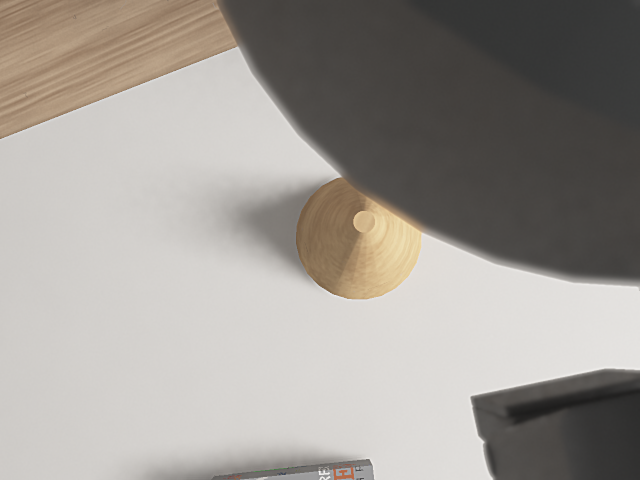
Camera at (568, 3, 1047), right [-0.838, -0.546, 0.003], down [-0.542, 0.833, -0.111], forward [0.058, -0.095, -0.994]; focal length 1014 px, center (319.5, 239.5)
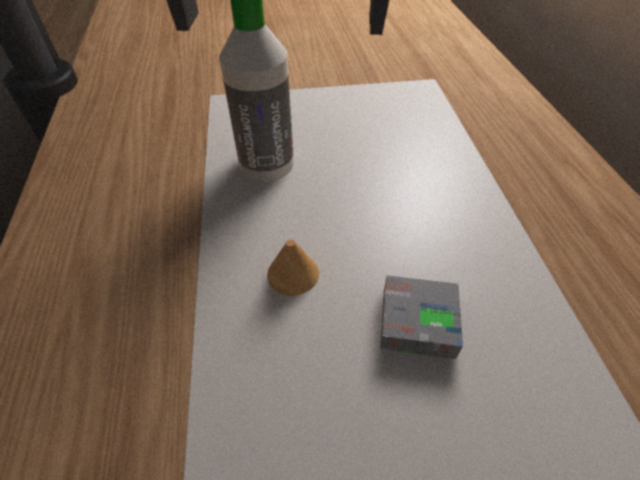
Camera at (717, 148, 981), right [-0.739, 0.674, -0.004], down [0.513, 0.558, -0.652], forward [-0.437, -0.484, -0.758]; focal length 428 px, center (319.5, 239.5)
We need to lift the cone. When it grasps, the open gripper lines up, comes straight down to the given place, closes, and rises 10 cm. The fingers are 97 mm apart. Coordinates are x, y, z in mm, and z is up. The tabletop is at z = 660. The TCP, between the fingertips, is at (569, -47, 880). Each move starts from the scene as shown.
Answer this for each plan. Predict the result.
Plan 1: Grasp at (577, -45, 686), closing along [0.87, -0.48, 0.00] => It's held firmly, and lifts cleanly.
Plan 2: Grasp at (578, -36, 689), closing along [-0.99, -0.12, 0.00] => It's held firmly, and lifts cleanly.
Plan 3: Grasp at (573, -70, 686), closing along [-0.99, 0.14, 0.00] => The fingers miss it, and close on air.
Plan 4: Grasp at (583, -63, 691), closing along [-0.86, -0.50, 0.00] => A finger catches its edge, and pushes it aside.
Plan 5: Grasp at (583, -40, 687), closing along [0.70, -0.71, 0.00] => It's held firmly, and lifts cleanly.
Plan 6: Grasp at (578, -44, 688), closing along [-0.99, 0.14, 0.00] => It's held firmly, and lifts cleanly.
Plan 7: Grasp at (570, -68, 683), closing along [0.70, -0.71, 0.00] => A finger catches its edge, and pushes it aside.
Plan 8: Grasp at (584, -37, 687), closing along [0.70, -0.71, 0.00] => It's held firmly, and lifts cleanly.
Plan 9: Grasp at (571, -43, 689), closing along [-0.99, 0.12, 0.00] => It's held firmly, and lifts cleanly.
